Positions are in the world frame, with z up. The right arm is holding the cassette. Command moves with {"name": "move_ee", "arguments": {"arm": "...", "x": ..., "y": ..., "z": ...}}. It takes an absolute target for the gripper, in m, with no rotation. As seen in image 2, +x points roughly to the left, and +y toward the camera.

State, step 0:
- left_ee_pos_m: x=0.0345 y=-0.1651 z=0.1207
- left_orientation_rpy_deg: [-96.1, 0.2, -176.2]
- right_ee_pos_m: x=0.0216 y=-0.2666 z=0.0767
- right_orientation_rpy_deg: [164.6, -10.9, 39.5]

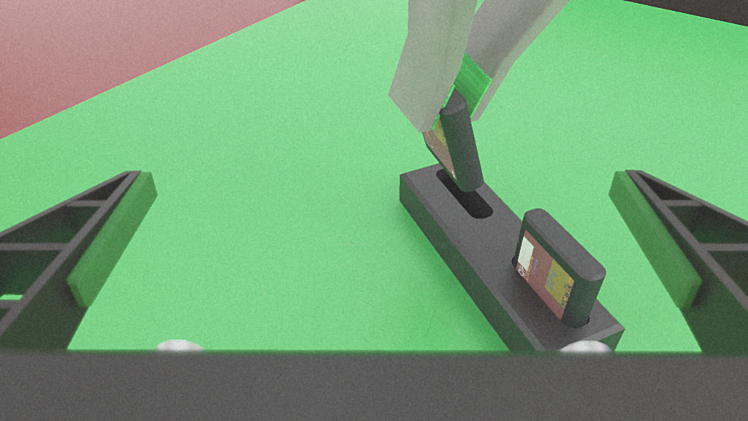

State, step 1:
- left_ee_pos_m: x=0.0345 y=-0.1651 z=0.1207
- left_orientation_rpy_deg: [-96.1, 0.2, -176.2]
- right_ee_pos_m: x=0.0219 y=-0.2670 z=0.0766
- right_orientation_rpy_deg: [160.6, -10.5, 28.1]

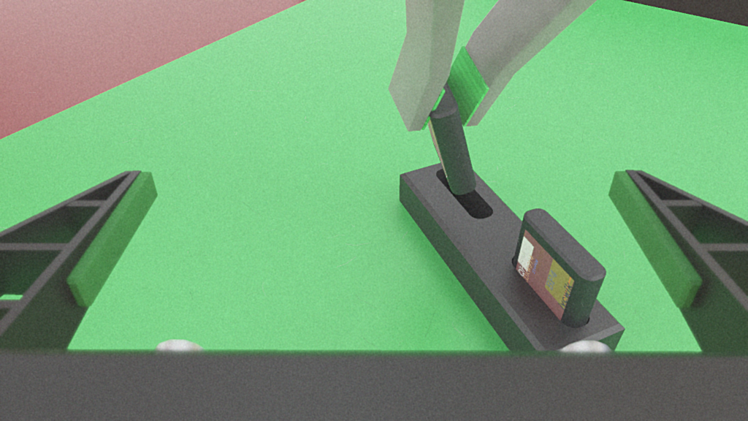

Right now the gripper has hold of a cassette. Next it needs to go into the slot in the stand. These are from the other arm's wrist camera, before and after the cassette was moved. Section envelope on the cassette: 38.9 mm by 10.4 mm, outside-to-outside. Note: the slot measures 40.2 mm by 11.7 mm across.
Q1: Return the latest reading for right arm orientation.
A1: [160.6, -10.5, 28.1]
